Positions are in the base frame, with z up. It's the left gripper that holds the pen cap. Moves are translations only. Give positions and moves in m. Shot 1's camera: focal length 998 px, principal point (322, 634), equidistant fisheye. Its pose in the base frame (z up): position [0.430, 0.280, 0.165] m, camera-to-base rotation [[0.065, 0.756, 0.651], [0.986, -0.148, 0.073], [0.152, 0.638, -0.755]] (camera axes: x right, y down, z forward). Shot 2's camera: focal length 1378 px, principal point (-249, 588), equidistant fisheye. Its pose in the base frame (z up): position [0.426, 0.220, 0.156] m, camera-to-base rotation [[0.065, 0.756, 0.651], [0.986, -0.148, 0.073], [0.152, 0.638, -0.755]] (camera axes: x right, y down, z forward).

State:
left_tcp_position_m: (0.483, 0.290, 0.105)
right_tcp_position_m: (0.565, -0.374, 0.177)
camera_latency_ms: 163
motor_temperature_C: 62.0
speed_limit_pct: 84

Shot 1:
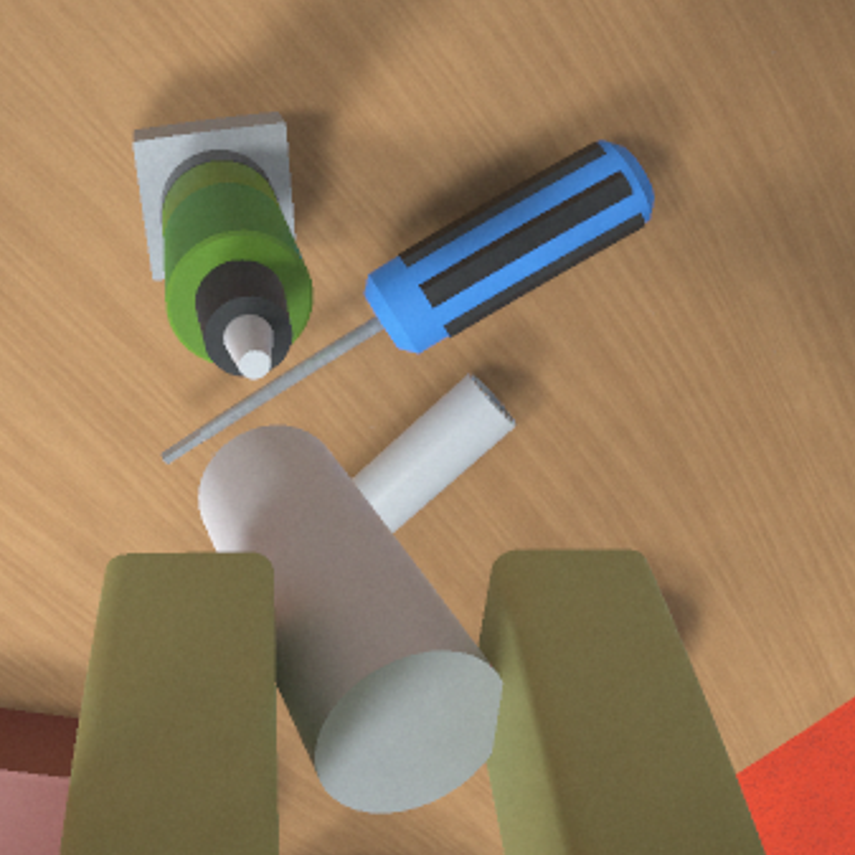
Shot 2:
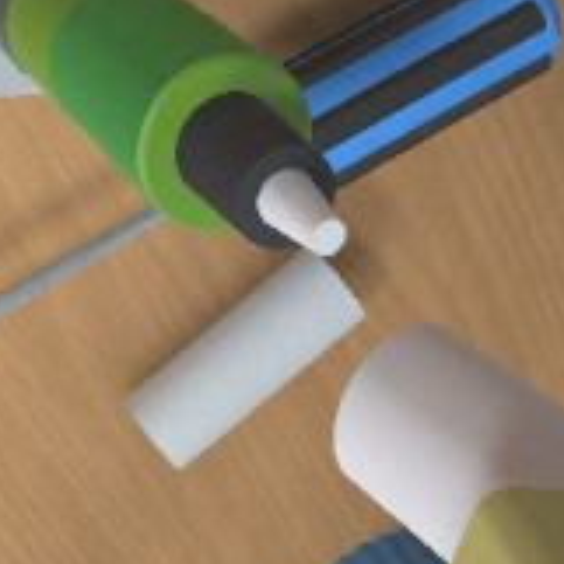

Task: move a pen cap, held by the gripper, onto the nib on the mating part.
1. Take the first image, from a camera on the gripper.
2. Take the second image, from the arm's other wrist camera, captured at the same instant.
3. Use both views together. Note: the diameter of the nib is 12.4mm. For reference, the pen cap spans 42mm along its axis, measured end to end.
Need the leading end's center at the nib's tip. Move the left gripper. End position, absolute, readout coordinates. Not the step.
(0.476, 0.291, 0.088)
